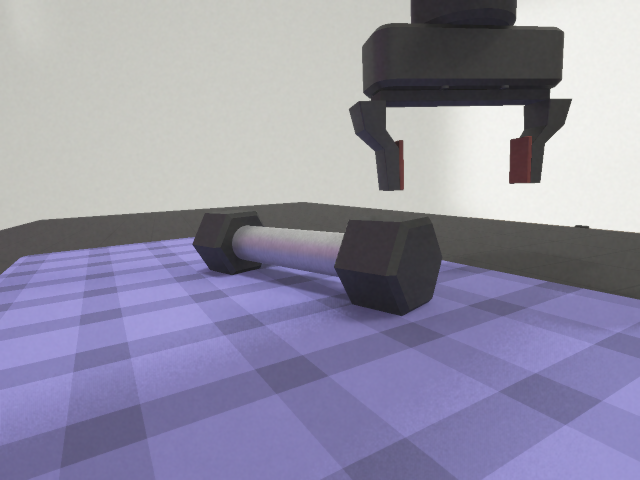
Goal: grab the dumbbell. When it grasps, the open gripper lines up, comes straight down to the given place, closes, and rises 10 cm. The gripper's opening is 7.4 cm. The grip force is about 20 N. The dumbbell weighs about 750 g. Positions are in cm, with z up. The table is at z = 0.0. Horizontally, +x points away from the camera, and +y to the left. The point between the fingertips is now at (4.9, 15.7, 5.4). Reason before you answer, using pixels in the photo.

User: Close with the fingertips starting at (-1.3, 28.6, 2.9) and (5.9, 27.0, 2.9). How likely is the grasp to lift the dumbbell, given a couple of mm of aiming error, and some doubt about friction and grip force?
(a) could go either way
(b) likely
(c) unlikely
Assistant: Open fingertips: (210, 262) and (269, 236)
Their height above the table: 2.9 cm
Way in: a finger hits the dumbbell at (283, 229).
Answer: c
